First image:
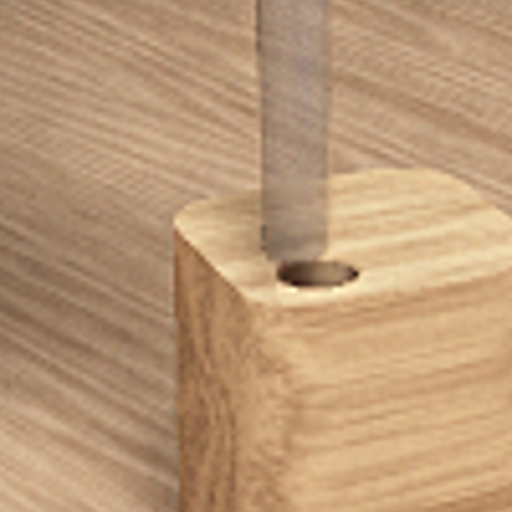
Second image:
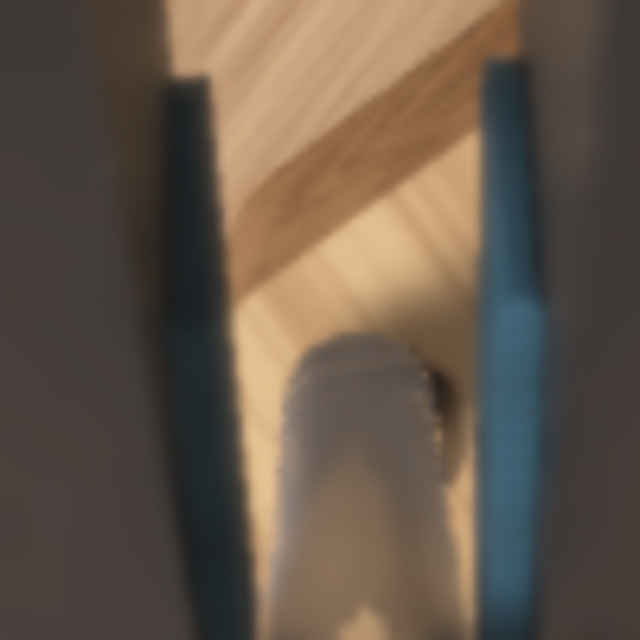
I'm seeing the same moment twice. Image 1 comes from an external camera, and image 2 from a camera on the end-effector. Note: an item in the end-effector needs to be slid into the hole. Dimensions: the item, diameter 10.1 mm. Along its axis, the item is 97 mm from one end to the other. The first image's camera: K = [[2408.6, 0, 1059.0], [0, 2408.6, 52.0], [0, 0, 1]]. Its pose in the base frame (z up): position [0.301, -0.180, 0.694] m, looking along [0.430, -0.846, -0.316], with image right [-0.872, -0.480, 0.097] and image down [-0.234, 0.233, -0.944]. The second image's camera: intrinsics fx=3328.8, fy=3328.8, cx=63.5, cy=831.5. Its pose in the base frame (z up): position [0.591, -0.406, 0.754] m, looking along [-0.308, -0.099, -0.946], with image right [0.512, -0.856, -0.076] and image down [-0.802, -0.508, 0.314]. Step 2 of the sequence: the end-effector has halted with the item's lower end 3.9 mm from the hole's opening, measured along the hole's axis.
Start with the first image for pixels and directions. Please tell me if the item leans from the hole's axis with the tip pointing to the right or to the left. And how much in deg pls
0°
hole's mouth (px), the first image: (318,272)
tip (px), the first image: (295,252)
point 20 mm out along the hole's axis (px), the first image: (318,152)
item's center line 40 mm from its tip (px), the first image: (294,5)
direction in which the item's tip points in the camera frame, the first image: [-0.10, 0.94, 0.32]
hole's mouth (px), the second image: (382,439)
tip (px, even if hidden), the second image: (358,404)
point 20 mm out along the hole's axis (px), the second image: (386,505)
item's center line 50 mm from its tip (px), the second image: (365,591)
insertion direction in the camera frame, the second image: [0.08, -0.31, 0.95]
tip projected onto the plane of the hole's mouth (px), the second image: (357,393)
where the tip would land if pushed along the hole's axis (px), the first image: (295,275)
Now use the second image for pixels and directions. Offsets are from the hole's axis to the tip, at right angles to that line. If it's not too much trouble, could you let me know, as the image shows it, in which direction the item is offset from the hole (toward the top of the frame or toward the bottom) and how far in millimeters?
Toward the top of the frame, 3.1 mm
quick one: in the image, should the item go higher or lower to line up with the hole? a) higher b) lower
b
